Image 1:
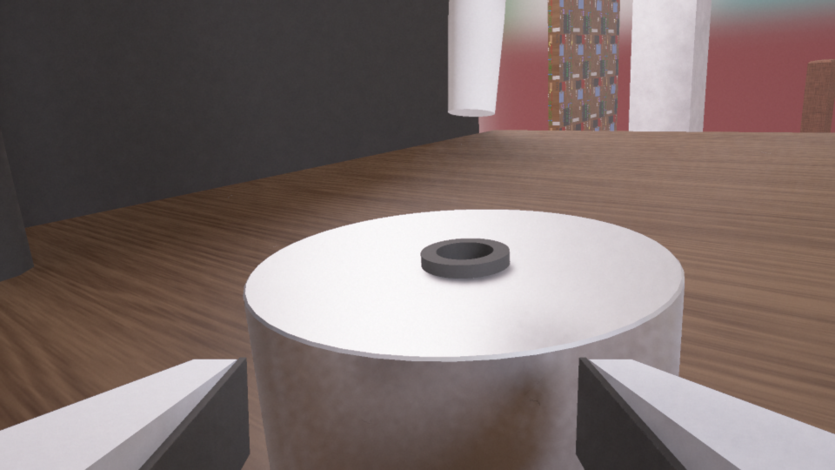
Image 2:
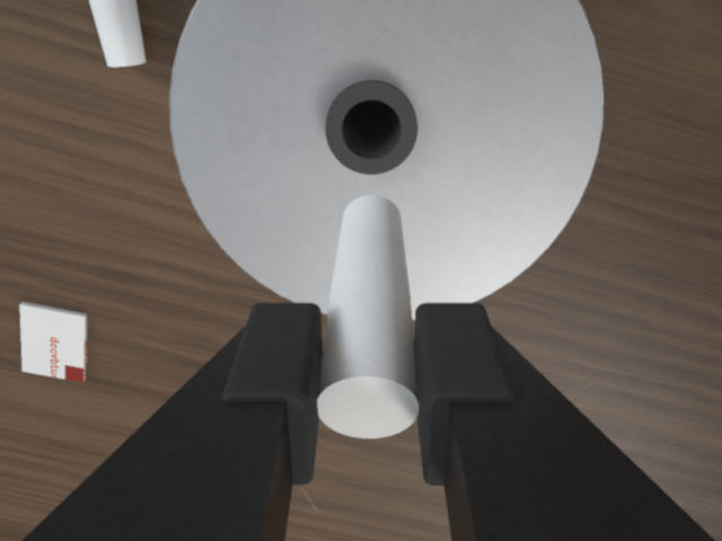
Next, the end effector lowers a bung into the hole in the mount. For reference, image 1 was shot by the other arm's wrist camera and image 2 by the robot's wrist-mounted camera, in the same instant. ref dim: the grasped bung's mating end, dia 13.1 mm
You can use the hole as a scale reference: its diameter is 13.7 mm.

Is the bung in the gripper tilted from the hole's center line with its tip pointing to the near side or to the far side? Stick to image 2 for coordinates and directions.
near side
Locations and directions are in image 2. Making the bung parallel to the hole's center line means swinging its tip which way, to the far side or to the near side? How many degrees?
14 degrees to the far side
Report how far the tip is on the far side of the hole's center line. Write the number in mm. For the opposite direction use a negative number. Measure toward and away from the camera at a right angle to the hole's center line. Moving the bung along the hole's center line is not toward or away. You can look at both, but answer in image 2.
9.2
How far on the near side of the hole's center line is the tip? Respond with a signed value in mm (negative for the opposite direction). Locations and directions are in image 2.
-9.2
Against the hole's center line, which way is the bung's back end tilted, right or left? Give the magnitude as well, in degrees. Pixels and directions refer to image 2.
1 degree left
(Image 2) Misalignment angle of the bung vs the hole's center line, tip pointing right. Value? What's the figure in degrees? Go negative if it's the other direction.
1
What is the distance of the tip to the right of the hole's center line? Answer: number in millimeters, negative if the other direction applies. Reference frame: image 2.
-0.2
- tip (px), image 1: (471,112)
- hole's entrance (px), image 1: (464,250)
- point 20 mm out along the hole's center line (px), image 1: (460,167)
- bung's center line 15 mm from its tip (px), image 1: (474,48)
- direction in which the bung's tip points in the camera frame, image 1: [-0.05, 1.00, 0.05]
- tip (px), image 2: (371,219)
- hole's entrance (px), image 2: (371,130)
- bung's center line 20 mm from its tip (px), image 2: (370,291)
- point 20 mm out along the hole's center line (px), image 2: (371,155)
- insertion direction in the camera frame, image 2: [0.01, -0.46, 0.89]
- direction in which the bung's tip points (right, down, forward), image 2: [0.03, -0.66, 0.75]
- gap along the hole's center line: 31.4 mm
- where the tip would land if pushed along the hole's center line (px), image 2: (371,168)
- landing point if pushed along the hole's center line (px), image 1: (476,239)
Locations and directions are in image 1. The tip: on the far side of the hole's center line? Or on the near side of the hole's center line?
far side
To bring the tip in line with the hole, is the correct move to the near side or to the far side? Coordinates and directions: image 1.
near side
